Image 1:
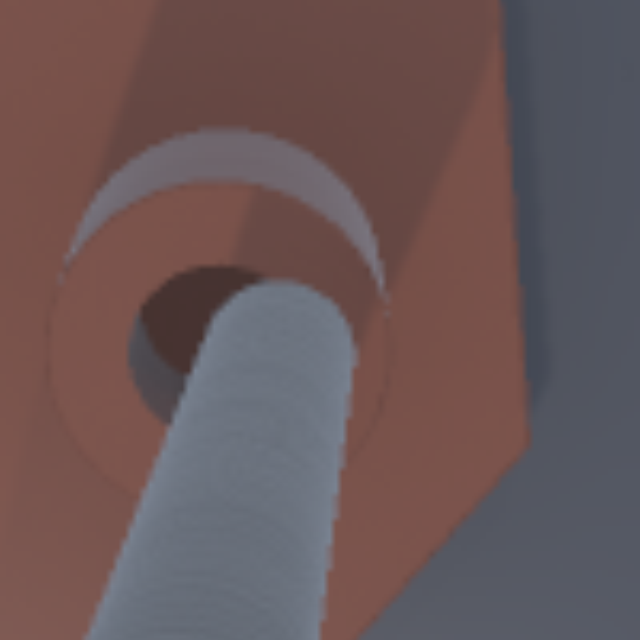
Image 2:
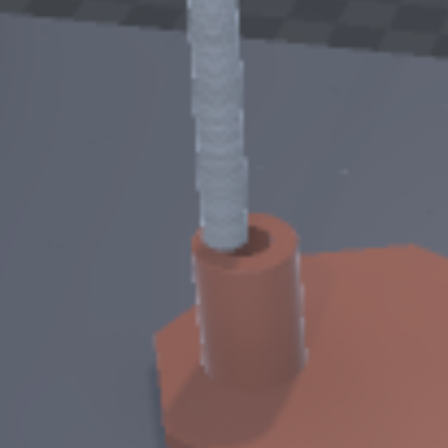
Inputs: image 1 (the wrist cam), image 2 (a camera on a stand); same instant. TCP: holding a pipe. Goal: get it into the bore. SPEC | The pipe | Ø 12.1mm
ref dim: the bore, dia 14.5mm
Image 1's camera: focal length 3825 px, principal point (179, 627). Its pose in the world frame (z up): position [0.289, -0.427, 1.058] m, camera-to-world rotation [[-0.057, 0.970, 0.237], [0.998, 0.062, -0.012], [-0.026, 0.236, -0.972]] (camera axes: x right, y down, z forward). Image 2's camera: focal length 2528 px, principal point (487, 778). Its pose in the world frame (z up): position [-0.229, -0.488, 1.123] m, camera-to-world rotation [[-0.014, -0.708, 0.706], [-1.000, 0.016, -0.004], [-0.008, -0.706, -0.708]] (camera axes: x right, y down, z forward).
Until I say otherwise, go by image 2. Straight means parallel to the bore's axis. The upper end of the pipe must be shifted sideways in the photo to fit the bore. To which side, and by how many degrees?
Left, 2°
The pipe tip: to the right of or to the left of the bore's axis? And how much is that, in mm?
Left, 4.9 mm
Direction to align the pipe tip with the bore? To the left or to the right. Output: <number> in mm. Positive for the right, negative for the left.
4.9
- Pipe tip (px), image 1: (279, 355)
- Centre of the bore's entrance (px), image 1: (218, 353)
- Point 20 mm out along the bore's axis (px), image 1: (213, 396)
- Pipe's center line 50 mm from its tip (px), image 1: (251, 465)
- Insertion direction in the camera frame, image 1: [0.03, -0.24, 0.97]
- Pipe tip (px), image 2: (224, 237)
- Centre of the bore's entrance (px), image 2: (244, 241)
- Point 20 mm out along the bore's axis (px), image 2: (238, 174)
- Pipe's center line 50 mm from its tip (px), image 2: (216, 65)
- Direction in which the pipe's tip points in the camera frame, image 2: [-0.03, 0.70, 0.72]
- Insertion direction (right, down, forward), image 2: [0.01, 0.71, 0.71]
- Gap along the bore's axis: 1.6 mm
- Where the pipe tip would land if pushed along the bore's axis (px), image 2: (225, 242)
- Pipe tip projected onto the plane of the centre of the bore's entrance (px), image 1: (279, 351)
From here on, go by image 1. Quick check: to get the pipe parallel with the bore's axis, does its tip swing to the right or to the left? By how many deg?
Left, 2°
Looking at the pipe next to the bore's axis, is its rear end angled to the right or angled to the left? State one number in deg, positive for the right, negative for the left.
-2
